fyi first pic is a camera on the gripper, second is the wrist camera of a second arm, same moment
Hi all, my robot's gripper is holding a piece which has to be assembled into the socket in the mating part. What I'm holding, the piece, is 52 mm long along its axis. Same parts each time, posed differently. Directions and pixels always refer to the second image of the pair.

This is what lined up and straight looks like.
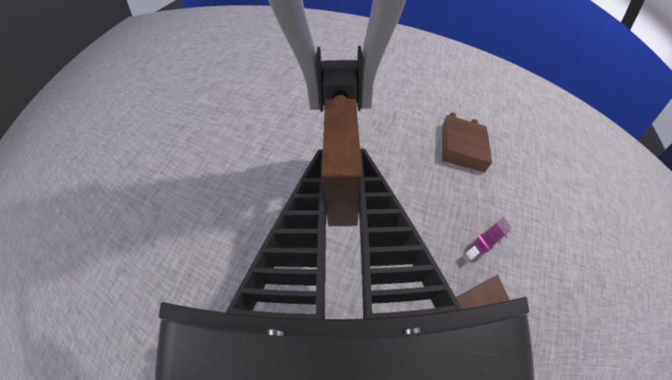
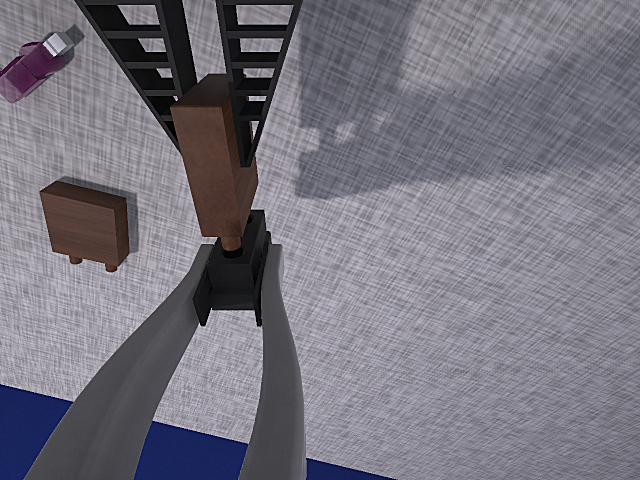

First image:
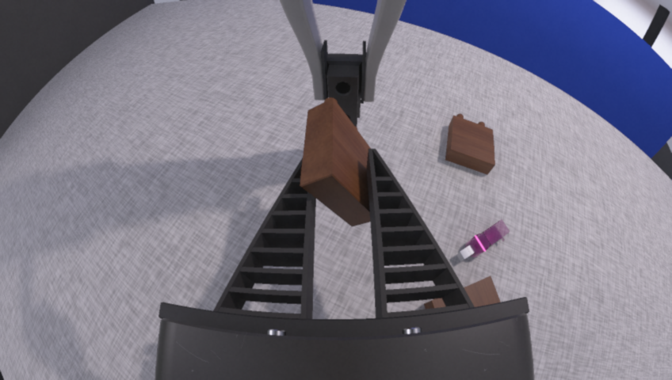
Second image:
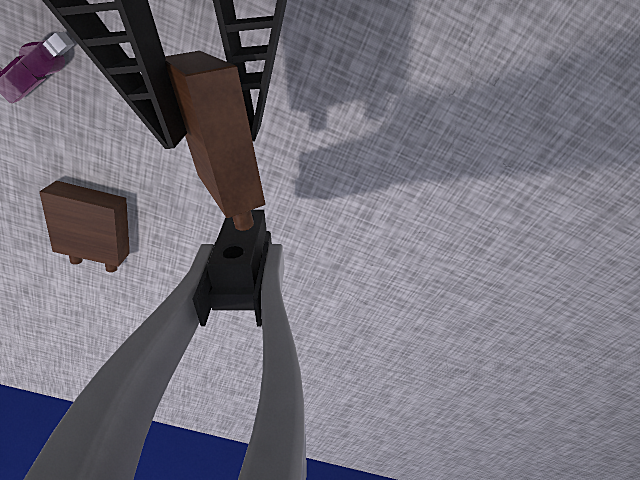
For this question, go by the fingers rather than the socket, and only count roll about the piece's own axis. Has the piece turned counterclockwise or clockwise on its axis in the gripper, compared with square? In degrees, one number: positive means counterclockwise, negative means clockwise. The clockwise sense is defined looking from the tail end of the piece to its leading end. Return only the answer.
29
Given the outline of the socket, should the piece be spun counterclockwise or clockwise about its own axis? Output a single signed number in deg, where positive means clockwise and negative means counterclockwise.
29
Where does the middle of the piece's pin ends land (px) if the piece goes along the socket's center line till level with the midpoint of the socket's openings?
(238, 233)
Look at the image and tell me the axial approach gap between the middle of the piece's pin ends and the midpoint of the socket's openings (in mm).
10 mm
